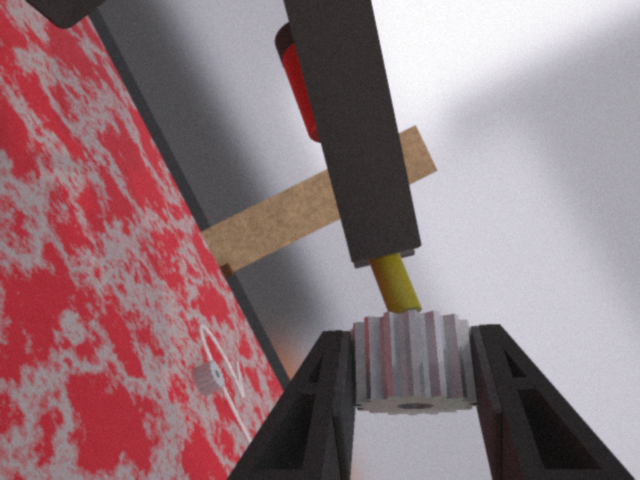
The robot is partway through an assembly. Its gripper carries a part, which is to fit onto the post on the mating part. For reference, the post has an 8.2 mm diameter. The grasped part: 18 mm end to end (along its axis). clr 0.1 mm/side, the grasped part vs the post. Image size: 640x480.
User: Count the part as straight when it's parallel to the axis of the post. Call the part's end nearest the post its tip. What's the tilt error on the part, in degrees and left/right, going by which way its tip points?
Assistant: 17° right

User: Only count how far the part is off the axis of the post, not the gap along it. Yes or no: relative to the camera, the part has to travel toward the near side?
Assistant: No
